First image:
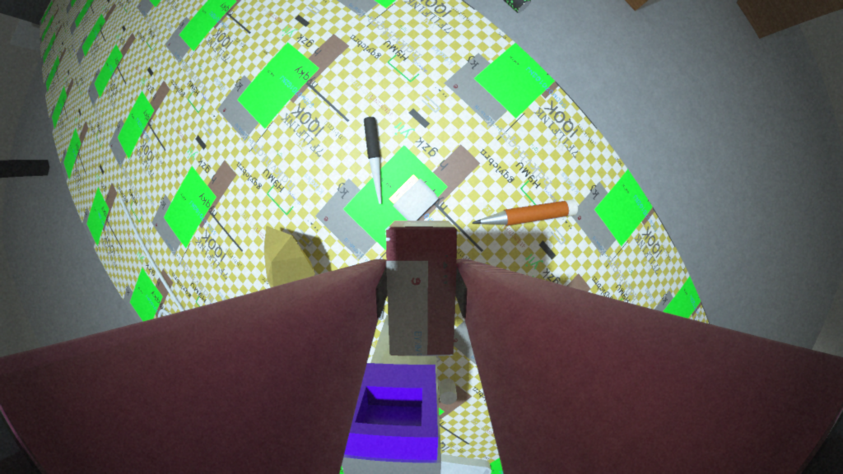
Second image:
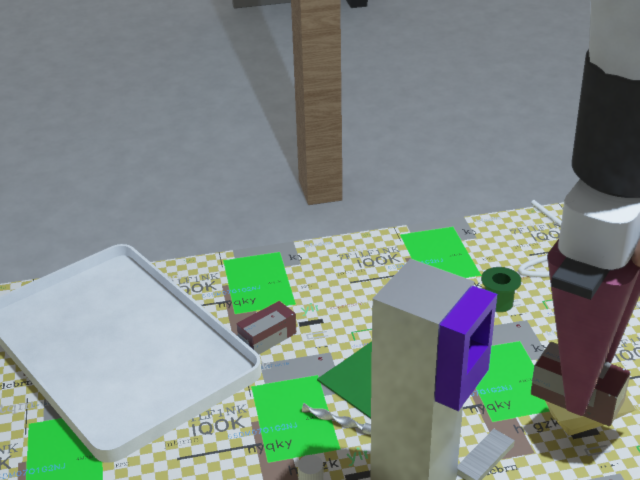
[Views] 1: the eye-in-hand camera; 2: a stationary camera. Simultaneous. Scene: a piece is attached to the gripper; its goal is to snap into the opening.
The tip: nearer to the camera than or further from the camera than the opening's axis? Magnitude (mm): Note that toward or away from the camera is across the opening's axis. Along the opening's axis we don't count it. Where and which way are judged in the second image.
19.4 mm nearer

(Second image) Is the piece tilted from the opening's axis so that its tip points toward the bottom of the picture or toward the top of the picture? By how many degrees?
0°

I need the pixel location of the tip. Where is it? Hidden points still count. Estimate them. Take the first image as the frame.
(421, 342)

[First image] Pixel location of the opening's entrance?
(391, 404)

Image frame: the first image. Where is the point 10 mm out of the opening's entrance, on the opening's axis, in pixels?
(390, 389)

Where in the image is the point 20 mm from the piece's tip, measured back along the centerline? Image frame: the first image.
(421, 294)

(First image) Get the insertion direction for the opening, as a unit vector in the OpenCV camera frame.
[0.00, 0.99, 0.14]

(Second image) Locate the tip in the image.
(539, 367)

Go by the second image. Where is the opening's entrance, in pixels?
(479, 341)

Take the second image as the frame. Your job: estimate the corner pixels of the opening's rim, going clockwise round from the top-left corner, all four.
(492, 308), (488, 346), (466, 375), (470, 337)

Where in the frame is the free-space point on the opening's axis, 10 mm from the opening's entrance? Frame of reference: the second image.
(495, 347)

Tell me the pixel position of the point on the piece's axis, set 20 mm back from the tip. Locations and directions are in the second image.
(574, 381)

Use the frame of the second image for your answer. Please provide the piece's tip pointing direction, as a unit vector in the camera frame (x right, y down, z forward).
[-0.83, -0.30, 0.46]

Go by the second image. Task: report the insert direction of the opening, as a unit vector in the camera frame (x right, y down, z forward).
[-0.83, -0.30, 0.46]

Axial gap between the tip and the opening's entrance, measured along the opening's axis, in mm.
42.7 mm

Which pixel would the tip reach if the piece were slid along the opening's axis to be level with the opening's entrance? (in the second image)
(469, 340)

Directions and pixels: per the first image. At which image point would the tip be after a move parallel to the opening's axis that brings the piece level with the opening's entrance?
(421, 422)
